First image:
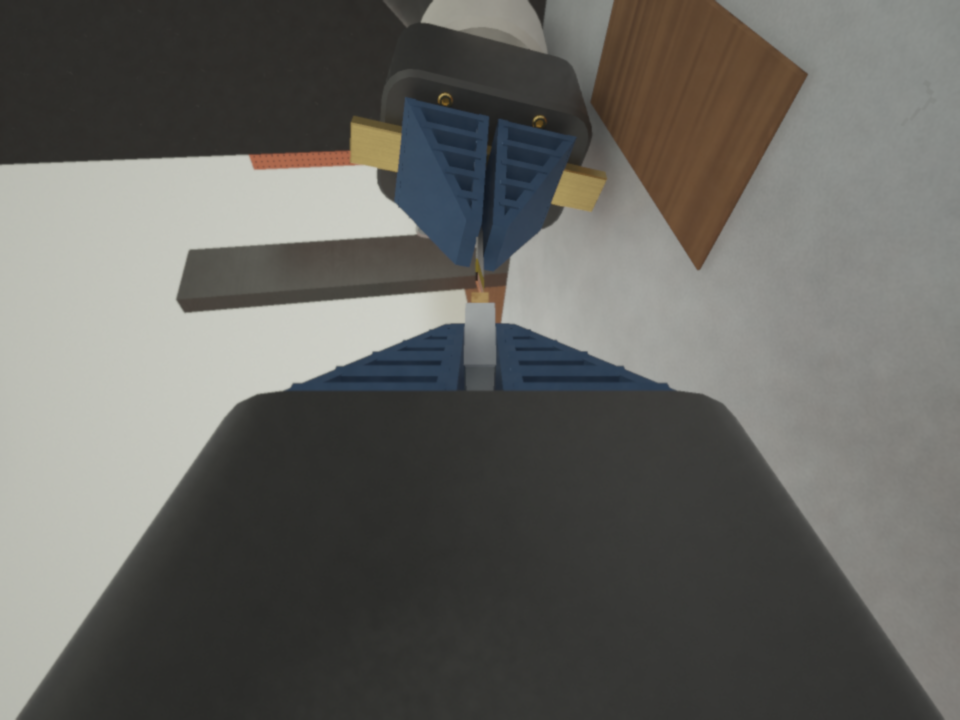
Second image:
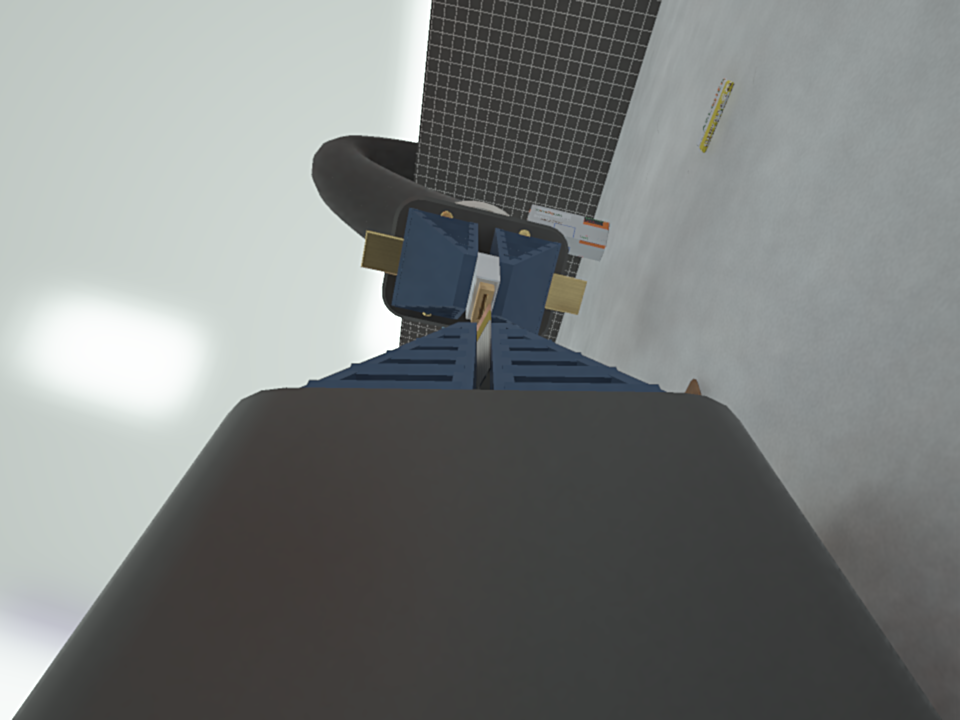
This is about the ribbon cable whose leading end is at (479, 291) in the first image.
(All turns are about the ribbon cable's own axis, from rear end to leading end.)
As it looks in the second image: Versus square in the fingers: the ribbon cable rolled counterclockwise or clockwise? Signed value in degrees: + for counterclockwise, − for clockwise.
-25
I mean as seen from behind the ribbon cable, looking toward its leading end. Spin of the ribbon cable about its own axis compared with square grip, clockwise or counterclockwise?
clockwise
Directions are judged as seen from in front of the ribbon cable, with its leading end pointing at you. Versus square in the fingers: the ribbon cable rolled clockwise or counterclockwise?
counterclockwise
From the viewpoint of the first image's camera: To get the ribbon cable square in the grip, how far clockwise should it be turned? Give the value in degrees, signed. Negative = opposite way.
25
